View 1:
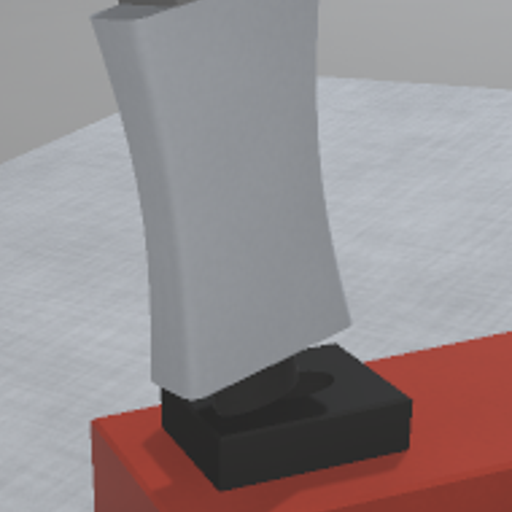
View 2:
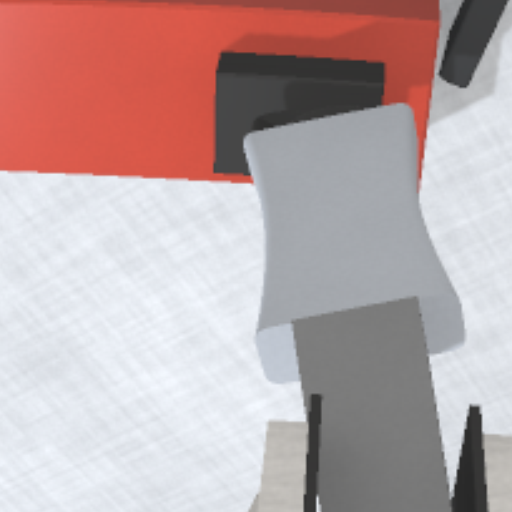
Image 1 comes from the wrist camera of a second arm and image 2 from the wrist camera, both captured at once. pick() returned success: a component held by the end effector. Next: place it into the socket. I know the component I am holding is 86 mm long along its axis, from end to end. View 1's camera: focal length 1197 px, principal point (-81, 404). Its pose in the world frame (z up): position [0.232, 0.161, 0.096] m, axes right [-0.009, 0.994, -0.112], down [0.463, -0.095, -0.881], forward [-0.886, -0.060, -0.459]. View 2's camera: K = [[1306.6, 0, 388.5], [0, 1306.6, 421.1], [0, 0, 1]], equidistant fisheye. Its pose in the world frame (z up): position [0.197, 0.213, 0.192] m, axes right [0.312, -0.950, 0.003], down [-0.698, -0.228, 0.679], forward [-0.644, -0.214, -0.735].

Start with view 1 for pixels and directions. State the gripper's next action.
Swing the component's tail end 7.0° right, pivoting on its tip. Roll it 14.0° clockwise, as seen from its tail end. Move the component 3 mm right and 4 mm to the far side. Then push it straight in.
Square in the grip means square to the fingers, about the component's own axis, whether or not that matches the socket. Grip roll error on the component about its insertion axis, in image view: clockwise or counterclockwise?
counterclockwise
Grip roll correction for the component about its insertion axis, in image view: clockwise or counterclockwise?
clockwise
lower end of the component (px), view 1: (257, 396)
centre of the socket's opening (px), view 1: (281, 386)
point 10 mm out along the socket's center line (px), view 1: (284, 310)
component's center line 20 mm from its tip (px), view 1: (237, 239)
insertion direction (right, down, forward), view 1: [0.11, 0.88, 0.46]
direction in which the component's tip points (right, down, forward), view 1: [0.23, 0.87, 0.44]
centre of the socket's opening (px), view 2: (296, 130)
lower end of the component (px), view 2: (327, 120)
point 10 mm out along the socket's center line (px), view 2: (292, 166)
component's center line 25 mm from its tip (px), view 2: (343, 223)
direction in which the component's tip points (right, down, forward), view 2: [-0.12, -0.71, 0.70]
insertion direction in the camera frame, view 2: [0.00, -0.68, 0.73]
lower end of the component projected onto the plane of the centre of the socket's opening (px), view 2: (327, 118)
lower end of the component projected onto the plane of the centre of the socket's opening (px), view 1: (257, 402)
